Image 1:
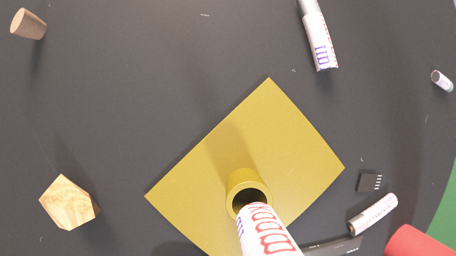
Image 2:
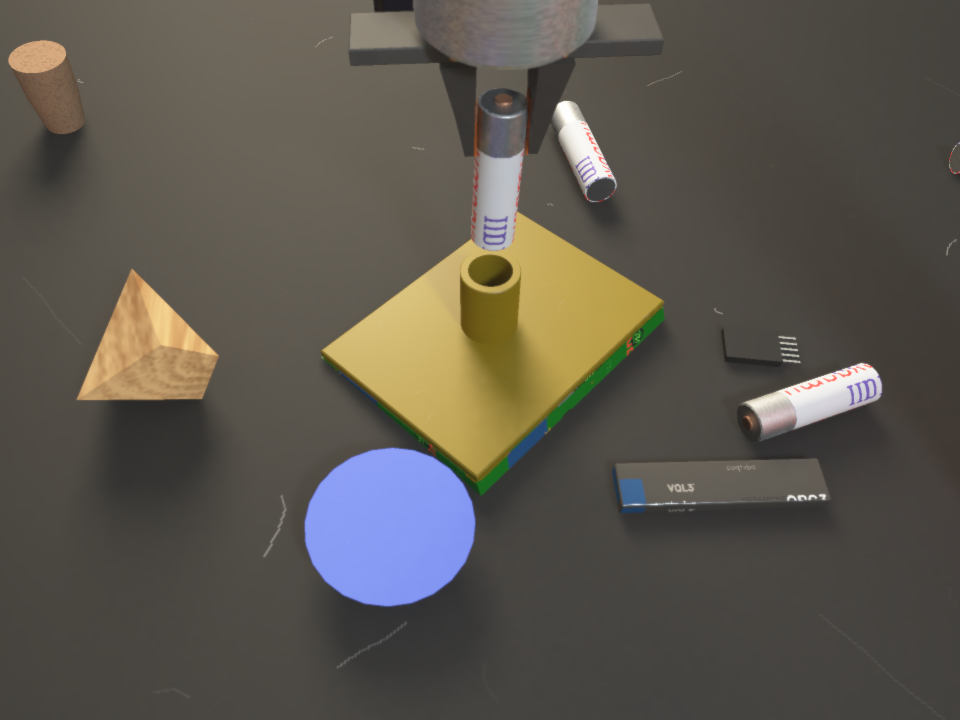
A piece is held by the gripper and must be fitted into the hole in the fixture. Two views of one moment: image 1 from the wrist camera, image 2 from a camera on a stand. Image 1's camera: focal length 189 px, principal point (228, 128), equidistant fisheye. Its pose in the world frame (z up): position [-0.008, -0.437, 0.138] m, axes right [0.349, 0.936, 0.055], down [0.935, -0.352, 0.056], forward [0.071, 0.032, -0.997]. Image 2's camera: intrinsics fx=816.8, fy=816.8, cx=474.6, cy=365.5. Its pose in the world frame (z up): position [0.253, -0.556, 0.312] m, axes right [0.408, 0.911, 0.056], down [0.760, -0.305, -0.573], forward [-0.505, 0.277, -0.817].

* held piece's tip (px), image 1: (255, 219)
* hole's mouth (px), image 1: (249, 204)
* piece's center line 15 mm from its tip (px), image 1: (262, 236)
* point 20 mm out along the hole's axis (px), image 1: (254, 220)
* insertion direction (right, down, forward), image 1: [-0.01, 0.00, 1.00]
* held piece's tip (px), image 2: (492, 236)
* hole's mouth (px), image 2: (490, 270)
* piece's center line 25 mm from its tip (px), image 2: (496, 189)
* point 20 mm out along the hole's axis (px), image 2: (491, 236)
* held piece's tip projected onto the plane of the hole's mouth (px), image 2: (491, 269)
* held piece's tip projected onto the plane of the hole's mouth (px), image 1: (250, 203)
